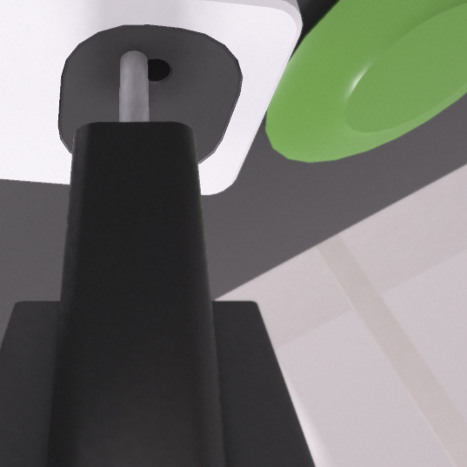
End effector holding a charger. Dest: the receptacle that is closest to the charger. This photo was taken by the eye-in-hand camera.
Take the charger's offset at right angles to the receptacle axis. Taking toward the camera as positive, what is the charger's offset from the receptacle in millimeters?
3.9 mm
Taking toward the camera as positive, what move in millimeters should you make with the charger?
-3.9 mm
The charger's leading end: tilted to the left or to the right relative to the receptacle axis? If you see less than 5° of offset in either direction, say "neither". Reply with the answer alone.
neither
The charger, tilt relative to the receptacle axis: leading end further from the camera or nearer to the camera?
Further
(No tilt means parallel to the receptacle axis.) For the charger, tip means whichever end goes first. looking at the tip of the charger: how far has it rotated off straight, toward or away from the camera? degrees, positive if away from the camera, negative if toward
+2°
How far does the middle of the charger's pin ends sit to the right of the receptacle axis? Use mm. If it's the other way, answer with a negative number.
-2.1
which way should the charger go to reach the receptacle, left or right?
right
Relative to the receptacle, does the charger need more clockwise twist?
Yes.
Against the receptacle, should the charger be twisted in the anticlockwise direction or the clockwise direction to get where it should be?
clockwise
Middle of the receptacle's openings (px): (146, 110)
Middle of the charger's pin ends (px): (134, 100)
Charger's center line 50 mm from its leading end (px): (136, 399)
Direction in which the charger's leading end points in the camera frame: [0.01, -0.74, 0.67]
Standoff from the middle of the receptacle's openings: 1.4 mm
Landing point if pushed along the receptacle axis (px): (134, 94)
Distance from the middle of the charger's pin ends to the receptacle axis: 4.5 mm
